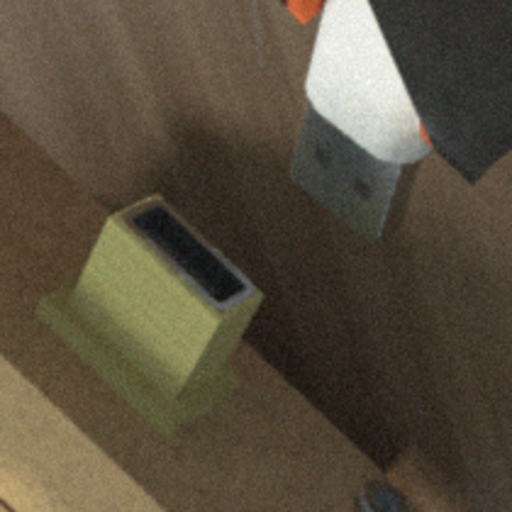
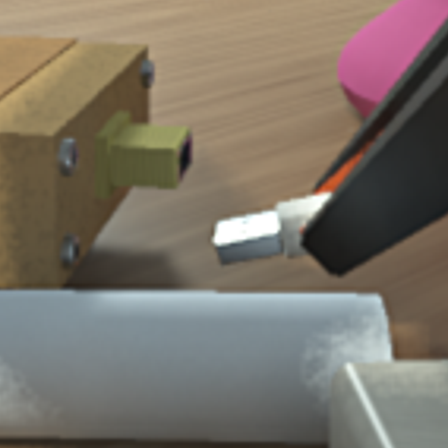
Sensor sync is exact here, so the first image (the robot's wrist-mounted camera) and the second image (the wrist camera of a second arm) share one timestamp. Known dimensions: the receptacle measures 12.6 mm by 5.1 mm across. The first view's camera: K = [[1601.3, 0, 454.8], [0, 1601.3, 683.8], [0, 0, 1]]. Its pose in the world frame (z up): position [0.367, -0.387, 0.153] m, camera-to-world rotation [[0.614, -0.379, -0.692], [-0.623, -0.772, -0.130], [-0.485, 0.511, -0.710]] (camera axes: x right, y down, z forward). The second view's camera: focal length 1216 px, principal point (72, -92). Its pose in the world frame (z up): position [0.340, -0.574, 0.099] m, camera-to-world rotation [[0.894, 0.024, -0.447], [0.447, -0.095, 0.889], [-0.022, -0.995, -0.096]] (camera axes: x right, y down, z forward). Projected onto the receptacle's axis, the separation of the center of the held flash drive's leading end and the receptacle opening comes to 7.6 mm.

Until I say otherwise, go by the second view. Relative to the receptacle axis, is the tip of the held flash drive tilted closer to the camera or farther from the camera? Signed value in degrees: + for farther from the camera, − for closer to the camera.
-2
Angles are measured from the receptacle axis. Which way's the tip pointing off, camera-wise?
Toward the camera.
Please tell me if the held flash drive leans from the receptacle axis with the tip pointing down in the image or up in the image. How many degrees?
Down, 16°
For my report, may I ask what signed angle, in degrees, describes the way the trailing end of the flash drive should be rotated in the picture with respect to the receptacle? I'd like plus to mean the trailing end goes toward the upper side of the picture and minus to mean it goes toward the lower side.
-16°
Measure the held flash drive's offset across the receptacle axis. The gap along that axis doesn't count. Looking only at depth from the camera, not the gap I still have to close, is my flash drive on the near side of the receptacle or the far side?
It's on the near side.
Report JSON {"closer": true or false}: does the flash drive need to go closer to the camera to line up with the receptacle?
{"closer": false}
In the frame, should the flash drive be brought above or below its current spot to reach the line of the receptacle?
Above
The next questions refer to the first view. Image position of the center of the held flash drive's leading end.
(344, 202)
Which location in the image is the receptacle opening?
(189, 254)
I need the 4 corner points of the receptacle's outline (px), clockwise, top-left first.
(129, 219), (160, 204), (248, 288), (219, 304)
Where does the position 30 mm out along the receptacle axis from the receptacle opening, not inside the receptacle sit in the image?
(314, 16)
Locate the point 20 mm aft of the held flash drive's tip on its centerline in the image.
(388, 53)
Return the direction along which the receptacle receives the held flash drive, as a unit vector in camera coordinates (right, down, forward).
[-0.49, 0.51, 0.70]
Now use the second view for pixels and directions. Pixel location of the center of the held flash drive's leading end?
(219, 244)
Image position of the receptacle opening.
(184, 157)
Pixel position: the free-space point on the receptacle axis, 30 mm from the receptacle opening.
(341, 167)
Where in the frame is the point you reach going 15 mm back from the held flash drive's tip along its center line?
(296, 228)
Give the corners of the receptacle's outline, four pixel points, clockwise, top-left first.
(190, 136), (190, 160), (178, 180), (178, 154)
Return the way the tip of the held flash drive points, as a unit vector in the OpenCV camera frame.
[-0.95, 0.25, 0.18]
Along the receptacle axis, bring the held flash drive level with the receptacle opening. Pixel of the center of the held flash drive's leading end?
(179, 240)
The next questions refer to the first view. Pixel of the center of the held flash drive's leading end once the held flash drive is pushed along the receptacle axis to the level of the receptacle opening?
(313, 253)
